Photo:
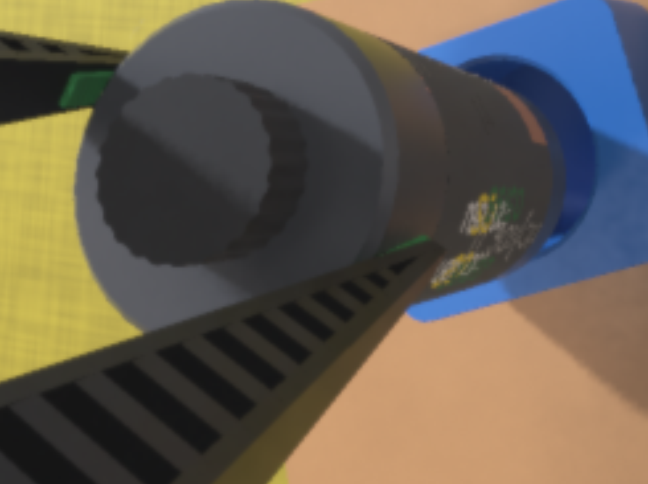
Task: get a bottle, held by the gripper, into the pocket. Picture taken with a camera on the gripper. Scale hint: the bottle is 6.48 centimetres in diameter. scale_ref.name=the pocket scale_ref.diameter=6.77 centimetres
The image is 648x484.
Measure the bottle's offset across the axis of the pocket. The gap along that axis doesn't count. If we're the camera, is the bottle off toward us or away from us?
away from us
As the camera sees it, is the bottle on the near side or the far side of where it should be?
the far side
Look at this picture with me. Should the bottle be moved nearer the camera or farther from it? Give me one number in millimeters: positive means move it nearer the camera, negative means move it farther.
+4.3 mm
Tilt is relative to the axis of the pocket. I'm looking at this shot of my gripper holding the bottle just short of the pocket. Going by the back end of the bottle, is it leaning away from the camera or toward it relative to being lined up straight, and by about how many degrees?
Toward the camera, 8.3°
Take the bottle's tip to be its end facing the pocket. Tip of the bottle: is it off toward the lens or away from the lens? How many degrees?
Away from the lens, 8.3°
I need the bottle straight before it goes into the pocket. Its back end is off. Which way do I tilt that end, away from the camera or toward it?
Away from the camera.
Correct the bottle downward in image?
No
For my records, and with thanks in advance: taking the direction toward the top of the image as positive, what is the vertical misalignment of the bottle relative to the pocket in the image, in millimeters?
-4.3 mm
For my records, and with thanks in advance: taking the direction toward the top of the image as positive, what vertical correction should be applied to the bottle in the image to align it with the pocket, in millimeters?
+4.3 mm
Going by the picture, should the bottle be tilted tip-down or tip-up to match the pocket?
tip-up
